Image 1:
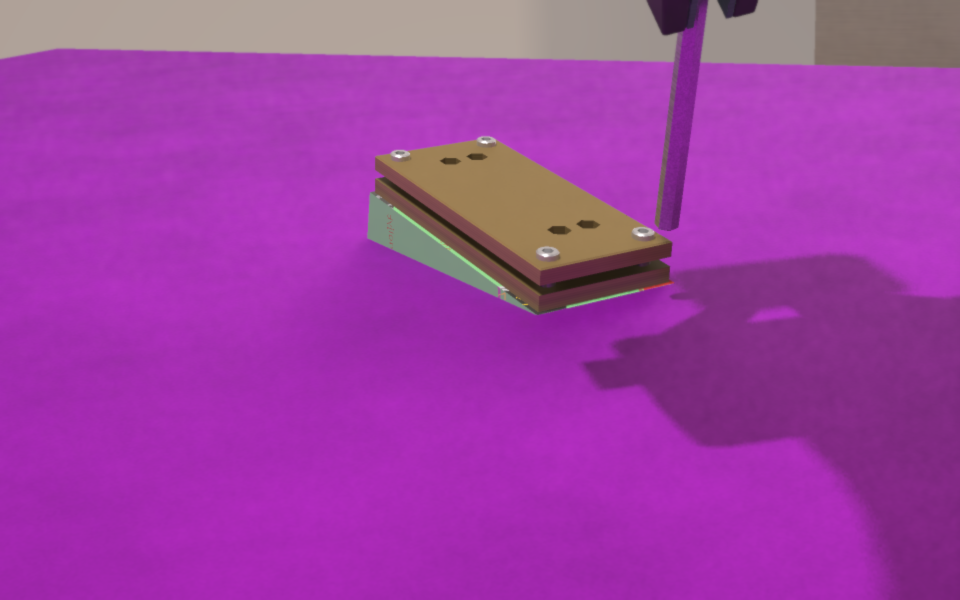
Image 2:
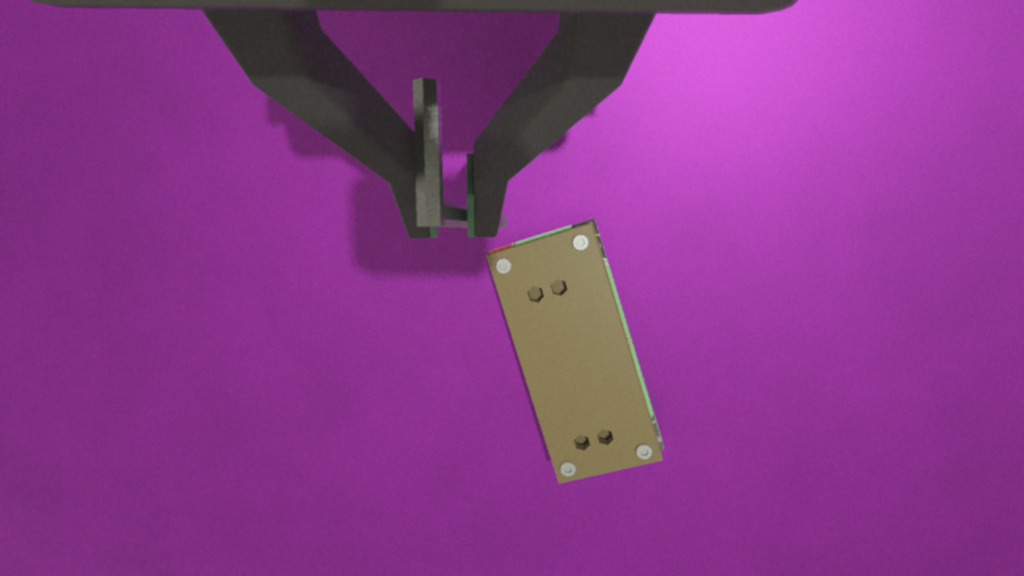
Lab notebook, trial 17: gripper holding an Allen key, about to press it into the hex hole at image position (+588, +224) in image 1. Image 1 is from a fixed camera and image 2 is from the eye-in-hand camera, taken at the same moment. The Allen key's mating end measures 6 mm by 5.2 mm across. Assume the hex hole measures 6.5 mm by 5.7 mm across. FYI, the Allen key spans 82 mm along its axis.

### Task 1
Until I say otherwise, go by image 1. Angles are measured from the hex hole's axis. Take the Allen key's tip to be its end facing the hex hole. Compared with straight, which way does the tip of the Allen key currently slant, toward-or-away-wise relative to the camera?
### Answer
Away from the camera
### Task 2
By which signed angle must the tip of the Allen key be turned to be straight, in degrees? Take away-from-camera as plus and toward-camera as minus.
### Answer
-3°
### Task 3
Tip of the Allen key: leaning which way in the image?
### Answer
Left
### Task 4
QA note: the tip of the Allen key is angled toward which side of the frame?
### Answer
Left
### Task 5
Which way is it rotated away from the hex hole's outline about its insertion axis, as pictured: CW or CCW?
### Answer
CW
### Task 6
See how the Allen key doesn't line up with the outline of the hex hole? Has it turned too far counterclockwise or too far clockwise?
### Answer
clockwise
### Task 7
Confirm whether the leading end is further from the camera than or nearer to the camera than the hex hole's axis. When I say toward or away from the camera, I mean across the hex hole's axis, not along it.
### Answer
nearer
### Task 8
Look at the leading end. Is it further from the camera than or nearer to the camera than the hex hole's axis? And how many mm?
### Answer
nearer, 21.8 mm
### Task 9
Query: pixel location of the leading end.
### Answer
(666, 226)
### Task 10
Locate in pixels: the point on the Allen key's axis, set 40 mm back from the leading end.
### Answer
(686, 70)
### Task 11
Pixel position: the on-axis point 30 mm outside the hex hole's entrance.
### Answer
(595, 115)
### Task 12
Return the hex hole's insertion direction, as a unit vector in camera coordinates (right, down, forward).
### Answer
[-0.03, 0.90, 0.43]
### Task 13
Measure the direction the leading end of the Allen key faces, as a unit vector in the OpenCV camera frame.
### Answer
[-0.05, 0.88, 0.47]
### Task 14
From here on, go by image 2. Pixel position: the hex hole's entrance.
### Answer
(535, 294)
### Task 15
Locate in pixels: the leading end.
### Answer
(500, 220)
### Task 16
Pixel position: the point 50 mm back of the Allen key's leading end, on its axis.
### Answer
(464, 216)
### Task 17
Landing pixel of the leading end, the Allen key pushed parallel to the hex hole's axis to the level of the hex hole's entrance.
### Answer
(504, 219)
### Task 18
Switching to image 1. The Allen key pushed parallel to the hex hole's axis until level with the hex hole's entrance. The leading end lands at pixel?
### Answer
(662, 262)
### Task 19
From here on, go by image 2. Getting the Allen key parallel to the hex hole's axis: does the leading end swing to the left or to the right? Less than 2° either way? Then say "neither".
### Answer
neither
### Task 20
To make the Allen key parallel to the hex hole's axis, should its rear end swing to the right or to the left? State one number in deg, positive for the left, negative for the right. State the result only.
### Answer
-1
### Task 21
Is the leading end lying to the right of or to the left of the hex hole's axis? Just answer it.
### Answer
left
